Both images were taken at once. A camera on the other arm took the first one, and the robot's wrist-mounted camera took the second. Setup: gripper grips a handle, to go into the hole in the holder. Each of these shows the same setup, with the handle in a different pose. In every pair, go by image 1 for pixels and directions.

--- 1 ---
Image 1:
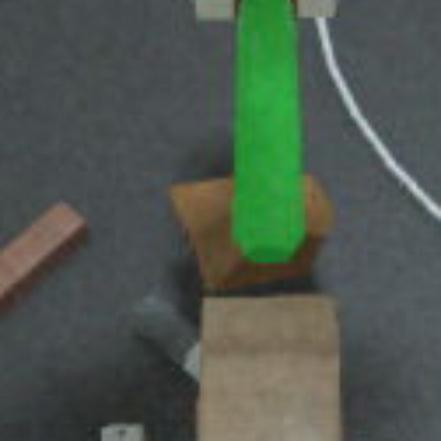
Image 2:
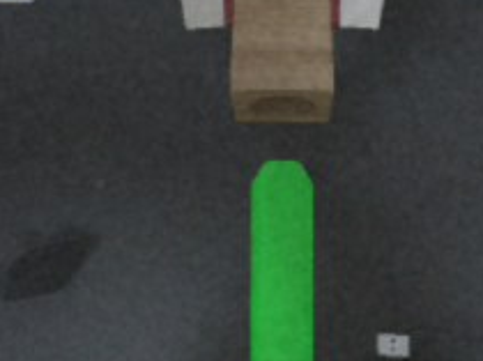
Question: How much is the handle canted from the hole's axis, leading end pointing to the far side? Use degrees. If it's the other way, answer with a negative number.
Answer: 0

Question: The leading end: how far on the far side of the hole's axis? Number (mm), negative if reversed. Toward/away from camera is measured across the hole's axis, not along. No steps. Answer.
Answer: 0

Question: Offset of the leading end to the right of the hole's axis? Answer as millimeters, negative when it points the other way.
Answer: 0
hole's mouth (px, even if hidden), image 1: x=269, y=325
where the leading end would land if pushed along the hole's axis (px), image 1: x=269, y=325

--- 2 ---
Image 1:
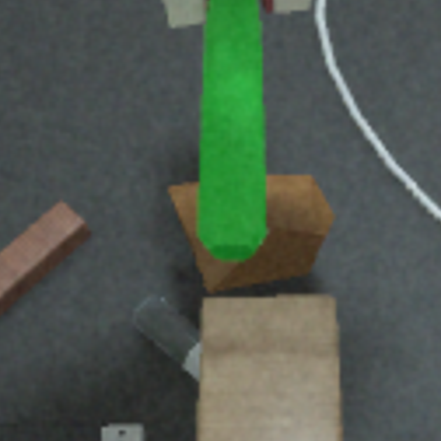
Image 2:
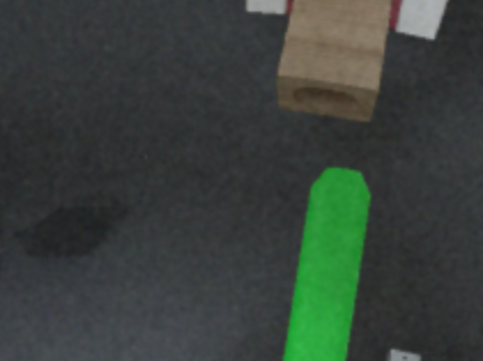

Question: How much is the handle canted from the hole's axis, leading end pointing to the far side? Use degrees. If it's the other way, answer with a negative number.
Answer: 0

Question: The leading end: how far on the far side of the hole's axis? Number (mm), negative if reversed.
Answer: 2

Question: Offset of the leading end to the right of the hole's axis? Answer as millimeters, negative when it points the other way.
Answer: -6
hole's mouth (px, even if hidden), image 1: x=269, y=325
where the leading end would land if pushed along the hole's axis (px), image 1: x=230, y=332

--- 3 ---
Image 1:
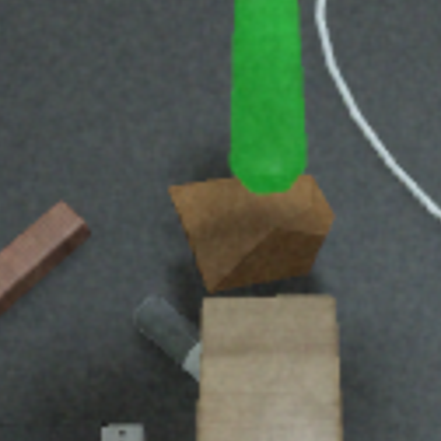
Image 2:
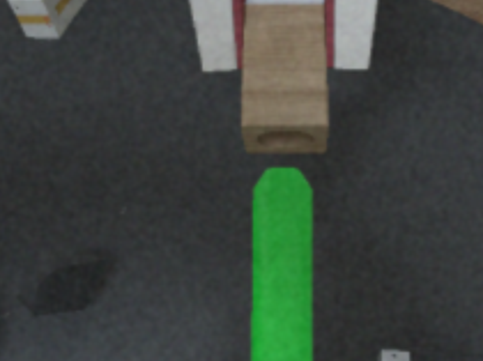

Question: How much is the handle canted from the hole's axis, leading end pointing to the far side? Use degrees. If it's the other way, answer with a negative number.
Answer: 0

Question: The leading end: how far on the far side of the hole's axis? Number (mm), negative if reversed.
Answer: -14

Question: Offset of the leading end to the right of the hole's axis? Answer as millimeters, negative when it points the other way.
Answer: 0
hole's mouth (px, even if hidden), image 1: x=269, y=325
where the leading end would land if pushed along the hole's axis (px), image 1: x=269, y=266

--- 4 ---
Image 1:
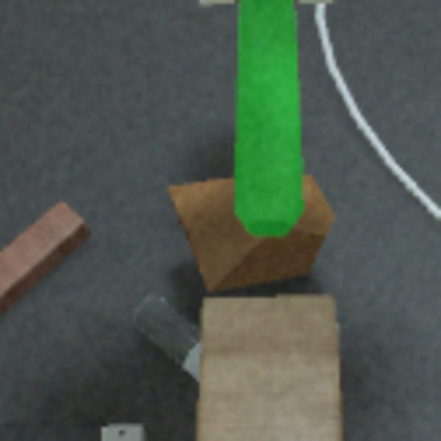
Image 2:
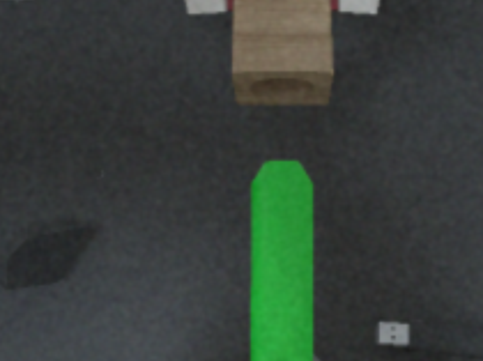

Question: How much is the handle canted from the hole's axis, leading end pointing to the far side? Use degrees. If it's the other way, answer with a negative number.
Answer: 0

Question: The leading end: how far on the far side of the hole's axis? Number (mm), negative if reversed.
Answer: -1

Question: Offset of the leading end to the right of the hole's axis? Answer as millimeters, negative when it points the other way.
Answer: 0
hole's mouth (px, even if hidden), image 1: x=269, y=325
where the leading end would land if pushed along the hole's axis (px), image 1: x=269, y=322
